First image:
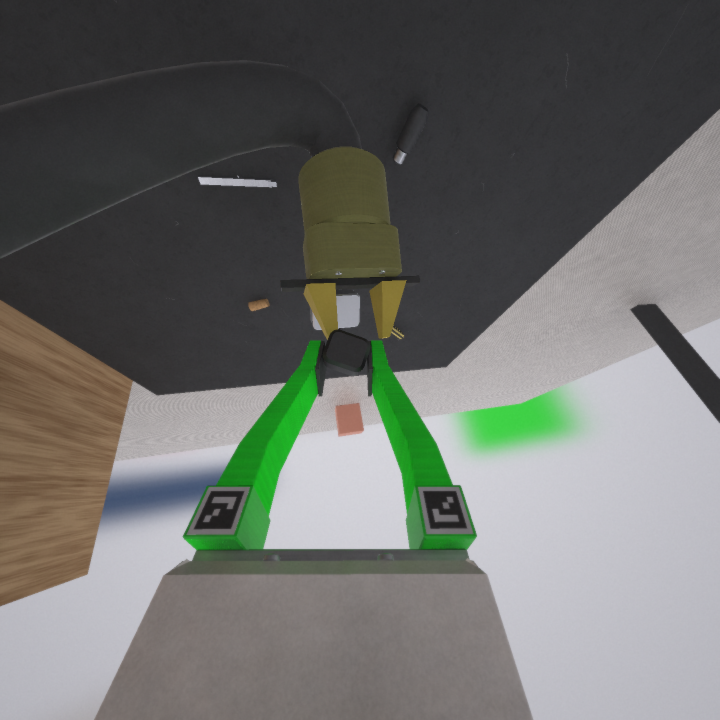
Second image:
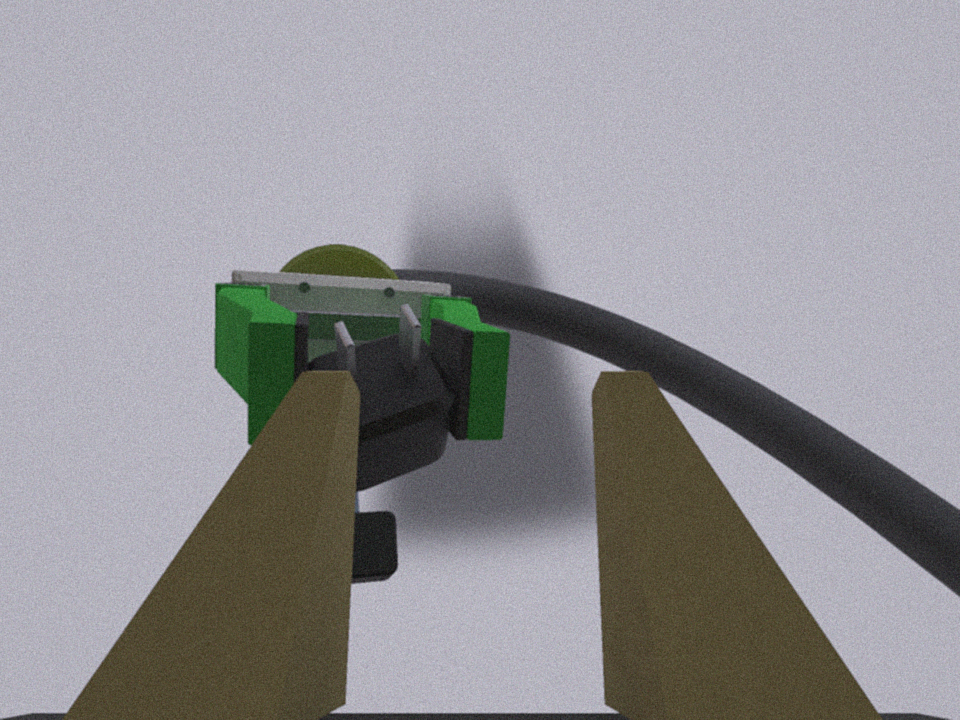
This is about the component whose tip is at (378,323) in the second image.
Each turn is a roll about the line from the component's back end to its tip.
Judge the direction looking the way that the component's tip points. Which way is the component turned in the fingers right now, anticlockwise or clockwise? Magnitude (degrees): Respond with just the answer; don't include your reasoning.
clockwise, 18 deg

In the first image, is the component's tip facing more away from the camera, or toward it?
away

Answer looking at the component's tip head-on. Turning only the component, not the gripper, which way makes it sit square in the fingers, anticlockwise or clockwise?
clockwise
